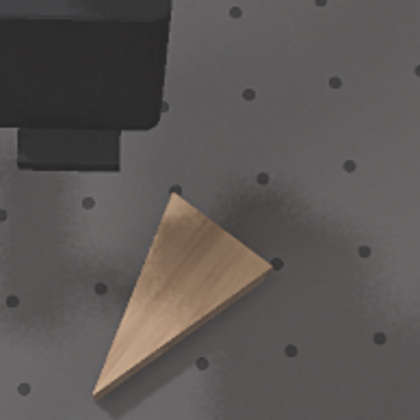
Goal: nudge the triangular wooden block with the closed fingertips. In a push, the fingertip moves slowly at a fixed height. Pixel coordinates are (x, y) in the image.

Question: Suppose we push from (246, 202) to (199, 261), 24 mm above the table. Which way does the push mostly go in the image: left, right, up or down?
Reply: down

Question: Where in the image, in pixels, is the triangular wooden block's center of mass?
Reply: (177, 291)

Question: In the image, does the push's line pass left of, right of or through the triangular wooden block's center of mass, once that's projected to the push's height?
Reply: Through it

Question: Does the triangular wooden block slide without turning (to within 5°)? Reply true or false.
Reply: true
